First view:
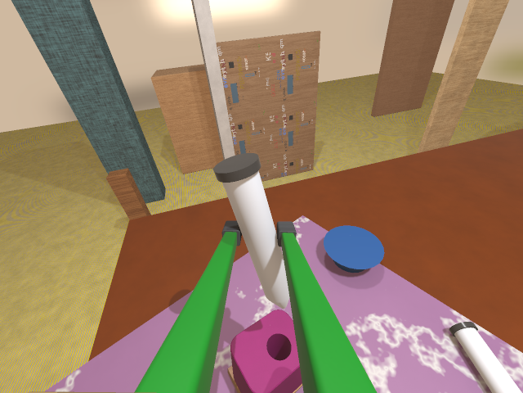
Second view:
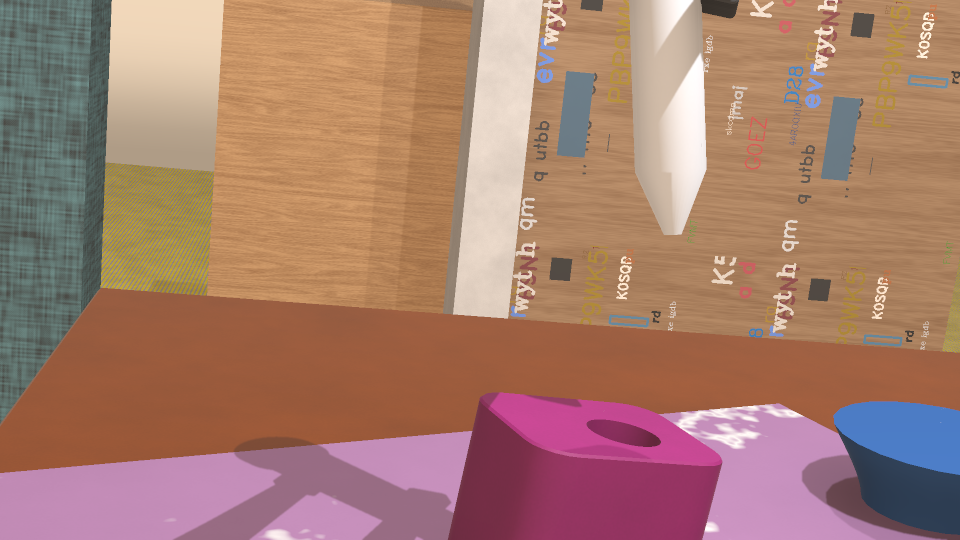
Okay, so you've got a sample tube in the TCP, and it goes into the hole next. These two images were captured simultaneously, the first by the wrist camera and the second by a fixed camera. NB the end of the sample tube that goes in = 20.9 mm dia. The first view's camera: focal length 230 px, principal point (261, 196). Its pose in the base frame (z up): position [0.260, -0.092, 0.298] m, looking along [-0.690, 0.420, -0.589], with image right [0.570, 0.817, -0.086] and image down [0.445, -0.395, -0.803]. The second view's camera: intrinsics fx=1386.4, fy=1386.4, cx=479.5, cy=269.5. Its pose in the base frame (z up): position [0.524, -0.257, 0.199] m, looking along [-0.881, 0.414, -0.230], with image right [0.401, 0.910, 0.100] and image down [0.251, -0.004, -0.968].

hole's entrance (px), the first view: (278, 346)
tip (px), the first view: (283, 305)
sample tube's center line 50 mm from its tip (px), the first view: (268, 260)
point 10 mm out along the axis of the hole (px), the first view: (279, 340)
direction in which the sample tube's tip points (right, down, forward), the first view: [0.25, 0.84, 0.47]
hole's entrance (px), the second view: (623, 432)
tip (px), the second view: (672, 234)
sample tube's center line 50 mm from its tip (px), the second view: (667, 63)
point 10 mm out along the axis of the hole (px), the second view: (631, 401)
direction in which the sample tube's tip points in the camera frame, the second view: [0.04, 1.00, 0.08]
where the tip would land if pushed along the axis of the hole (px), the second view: (623, 432)
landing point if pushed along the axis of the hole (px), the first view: (278, 345)
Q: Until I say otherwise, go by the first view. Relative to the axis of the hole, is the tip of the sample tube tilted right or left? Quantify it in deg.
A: right, 16°
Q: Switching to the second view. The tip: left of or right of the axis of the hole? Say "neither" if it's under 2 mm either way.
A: neither
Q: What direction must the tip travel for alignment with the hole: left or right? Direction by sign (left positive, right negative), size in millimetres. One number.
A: 0
